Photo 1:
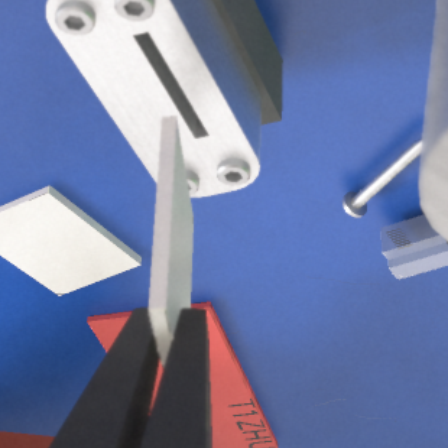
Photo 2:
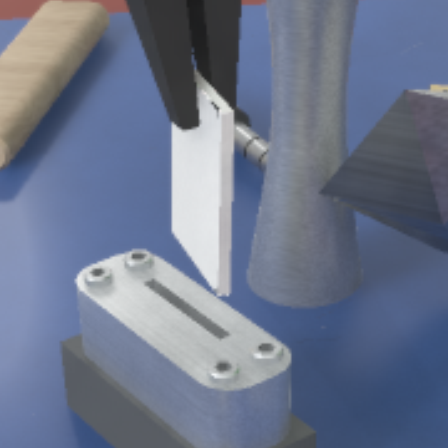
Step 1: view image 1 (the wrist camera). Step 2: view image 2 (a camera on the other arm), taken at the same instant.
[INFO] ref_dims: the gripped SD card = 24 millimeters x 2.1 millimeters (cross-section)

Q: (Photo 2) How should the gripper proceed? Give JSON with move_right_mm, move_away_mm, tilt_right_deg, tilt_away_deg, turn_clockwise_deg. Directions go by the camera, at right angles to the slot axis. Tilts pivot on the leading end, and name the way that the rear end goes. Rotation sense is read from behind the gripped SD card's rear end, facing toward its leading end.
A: {"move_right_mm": -2.8, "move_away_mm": 4.5, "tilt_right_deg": -2, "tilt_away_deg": -1, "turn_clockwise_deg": -16}
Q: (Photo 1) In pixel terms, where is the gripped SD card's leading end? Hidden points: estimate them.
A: [178, 169]
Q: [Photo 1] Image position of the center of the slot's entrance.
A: [172, 88]
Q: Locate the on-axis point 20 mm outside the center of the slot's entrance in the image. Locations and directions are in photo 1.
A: [161, 191]
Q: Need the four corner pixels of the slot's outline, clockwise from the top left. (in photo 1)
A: [132, 35], [148, 31], [209, 135], [195, 139]
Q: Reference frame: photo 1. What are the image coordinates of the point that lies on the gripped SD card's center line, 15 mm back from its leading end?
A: [174, 252]
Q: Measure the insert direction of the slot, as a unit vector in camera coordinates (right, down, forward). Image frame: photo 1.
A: [-0.04, -0.71, 0.70]
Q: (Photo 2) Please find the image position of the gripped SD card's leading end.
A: [199, 262]
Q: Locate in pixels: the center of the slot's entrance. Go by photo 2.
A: [185, 308]
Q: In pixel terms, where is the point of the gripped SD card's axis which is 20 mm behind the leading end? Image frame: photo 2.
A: [200, 153]
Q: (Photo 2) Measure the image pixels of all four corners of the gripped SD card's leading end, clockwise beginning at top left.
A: [172, 232], [183, 230], [229, 294], [217, 296]
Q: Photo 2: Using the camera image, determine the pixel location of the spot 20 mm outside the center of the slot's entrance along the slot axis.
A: [181, 208]
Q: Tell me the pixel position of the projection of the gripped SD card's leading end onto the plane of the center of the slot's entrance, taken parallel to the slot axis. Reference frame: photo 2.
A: [201, 320]
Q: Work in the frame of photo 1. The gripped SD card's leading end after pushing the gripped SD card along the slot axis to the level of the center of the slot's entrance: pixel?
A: [184, 110]
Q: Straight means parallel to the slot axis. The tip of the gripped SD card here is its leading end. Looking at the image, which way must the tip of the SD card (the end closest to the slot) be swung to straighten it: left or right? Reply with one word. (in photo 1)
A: right
